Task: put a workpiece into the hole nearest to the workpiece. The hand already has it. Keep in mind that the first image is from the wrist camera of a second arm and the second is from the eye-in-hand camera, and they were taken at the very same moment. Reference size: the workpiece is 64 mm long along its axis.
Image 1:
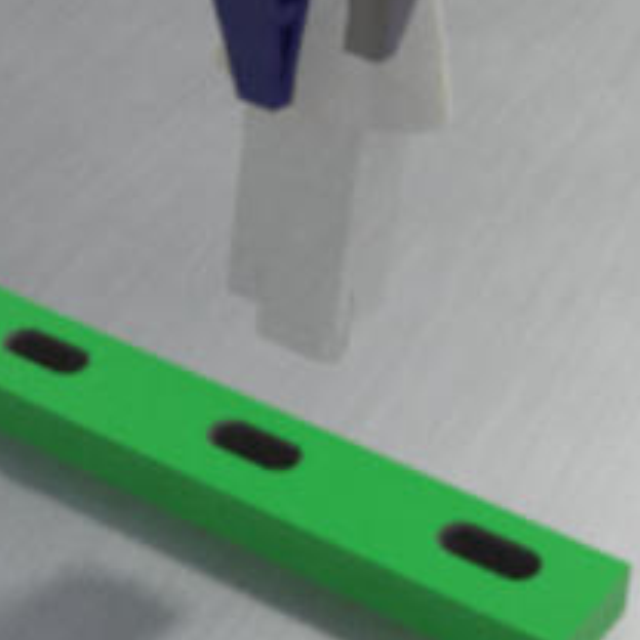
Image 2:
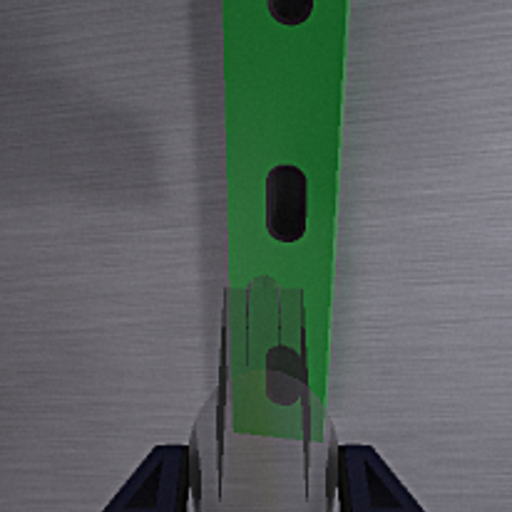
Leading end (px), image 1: [299, 342]
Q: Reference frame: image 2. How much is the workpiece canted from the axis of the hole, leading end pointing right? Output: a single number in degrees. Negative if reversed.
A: -9
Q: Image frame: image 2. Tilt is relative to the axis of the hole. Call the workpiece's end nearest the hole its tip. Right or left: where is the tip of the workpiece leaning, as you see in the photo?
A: left
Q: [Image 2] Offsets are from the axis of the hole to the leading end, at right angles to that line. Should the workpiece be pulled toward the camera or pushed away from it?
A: pulled
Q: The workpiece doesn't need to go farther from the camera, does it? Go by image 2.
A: No, it doesn't.
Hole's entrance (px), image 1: [254, 444]
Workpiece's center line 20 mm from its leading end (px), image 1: [316, 210]
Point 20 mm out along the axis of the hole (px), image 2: [268, 259]
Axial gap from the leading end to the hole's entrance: 22.3 mm
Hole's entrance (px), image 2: [286, 204]
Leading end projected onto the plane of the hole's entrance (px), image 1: [299, 467]
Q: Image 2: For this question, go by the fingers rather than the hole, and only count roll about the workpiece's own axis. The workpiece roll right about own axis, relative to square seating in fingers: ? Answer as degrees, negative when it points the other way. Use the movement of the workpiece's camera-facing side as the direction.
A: 0
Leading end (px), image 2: [263, 309]
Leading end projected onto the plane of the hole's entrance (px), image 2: [282, 244]
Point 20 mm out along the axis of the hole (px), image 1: [252, 333]
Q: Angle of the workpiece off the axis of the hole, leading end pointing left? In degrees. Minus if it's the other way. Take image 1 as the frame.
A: 6
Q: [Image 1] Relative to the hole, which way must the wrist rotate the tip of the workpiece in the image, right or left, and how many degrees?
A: Right, 6 degrees
